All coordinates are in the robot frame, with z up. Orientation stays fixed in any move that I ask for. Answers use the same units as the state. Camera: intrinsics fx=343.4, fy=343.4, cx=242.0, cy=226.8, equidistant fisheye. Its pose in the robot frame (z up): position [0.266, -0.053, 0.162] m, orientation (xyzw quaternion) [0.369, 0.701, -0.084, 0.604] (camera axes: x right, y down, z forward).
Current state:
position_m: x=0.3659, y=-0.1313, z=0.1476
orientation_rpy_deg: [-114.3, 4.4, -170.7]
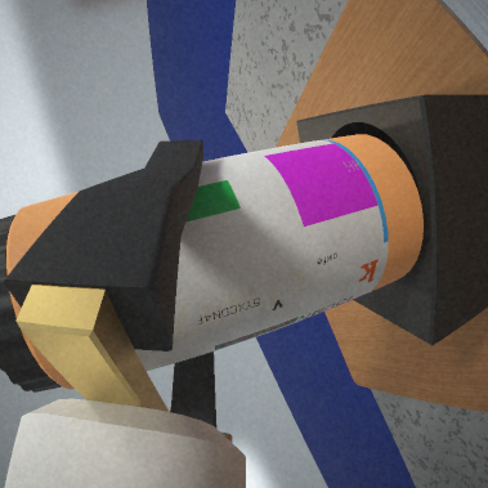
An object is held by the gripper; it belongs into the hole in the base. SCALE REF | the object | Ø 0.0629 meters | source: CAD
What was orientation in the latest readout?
[-114.3, 4.4, -170.7]

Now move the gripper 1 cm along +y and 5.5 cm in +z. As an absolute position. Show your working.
Now at x=0.3659, y=-0.1313, z=0.1476
Move by x=0.0000, y=0.0100, z=0.0550
x: 0.3659 + 0.0000 = 0.3659
y: -0.1313 + 0.0100 = -0.1213
z: 0.1476 + 0.0550 = 0.2026
=> x=0.3659, y=-0.1213, z=0.2026

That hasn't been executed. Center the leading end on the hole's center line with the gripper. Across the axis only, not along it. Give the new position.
x=0.3697, y=-0.1384, z=0.1475
